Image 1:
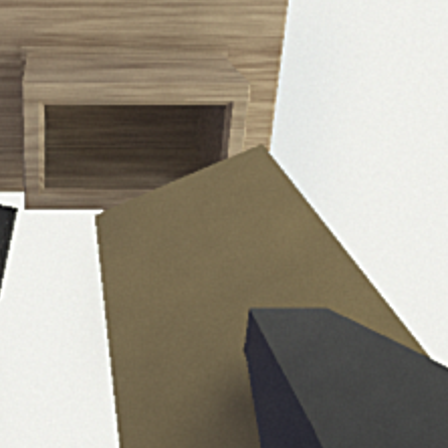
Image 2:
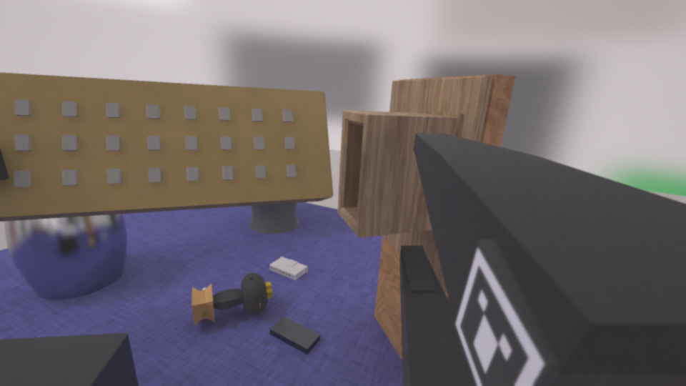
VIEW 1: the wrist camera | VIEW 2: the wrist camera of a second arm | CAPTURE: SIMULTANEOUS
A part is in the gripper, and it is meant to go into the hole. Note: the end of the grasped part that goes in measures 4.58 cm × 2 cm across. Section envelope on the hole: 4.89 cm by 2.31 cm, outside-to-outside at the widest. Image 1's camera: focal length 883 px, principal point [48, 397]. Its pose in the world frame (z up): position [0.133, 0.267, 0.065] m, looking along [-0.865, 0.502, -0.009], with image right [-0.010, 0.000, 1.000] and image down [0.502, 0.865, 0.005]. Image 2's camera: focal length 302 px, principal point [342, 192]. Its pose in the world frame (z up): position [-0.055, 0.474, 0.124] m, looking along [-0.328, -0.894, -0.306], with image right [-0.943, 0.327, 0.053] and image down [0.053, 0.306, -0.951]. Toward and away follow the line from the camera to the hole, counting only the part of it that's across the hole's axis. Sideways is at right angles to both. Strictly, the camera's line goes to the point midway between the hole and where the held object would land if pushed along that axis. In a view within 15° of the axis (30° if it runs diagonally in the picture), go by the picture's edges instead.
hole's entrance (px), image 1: [133, 149]
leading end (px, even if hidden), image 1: [189, 213]
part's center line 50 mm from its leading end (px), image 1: [219, 288]
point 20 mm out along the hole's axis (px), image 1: [139, 170]
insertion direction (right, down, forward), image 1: [0.01, -0.50, 0.86]
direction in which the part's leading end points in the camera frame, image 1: [0.01, -0.50, 0.86]
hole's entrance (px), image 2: [350, 171]
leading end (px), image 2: [323, 149]
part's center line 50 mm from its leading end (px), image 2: [203, 150]
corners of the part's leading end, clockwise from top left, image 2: [324, 94], [333, 195], [322, 199], [315, 109]
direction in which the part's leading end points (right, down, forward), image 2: [0.94, -0.05, 0.33]
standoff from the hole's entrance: 18 mm
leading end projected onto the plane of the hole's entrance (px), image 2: [360, 149]
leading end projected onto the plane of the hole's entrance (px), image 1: [180, 192]
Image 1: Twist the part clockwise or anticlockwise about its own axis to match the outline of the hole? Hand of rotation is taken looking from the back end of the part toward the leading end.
clockwise
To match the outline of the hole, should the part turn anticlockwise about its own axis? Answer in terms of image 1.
no
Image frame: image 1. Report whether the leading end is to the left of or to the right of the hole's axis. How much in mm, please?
right, 8 mm
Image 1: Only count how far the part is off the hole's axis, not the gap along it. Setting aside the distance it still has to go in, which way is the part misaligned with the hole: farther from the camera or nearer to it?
Farther
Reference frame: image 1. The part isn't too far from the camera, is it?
Yes, it is.
